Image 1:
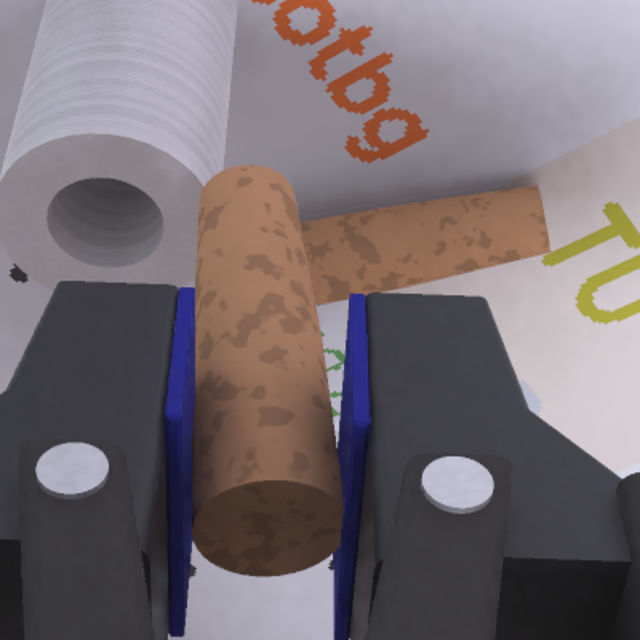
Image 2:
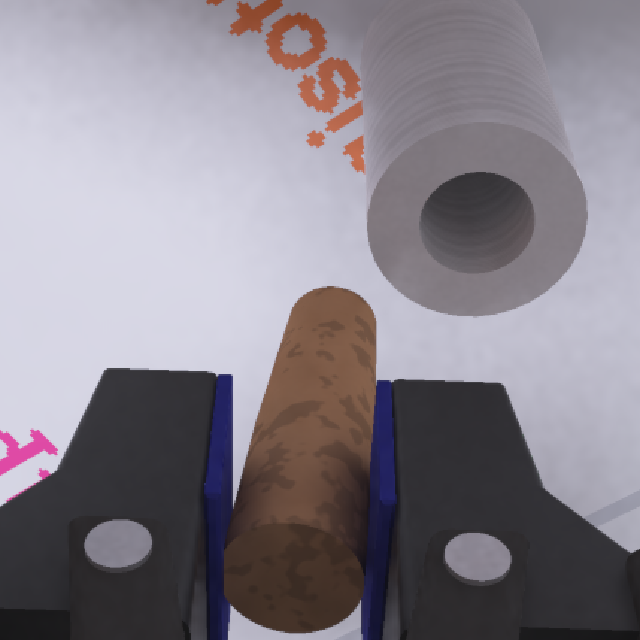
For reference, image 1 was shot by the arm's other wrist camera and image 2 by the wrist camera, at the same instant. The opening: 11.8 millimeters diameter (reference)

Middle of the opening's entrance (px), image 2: (477, 223)
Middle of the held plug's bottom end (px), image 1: (247, 202)
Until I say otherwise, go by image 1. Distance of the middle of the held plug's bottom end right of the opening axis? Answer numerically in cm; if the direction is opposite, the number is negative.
1.33
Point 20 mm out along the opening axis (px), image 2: (495, 330)
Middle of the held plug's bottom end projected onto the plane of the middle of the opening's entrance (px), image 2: (332, 291)
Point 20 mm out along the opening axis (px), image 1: (80, 364)
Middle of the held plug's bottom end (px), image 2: (332, 324)
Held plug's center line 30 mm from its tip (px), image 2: (302, 511)
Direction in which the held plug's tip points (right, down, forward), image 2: [0.09, -0.56, 0.83]
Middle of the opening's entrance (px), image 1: (105, 223)
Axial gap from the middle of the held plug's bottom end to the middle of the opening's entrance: 0.64 cm
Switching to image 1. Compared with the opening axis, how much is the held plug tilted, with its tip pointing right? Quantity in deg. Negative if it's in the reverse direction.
-5
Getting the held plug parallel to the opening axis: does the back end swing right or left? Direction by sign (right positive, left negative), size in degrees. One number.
-5
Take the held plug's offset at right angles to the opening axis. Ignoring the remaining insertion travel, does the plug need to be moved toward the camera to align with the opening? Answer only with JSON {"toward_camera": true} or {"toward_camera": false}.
{"toward_camera": false}
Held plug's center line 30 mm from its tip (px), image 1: (264, 444)
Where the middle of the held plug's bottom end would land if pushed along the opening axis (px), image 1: (250, 160)
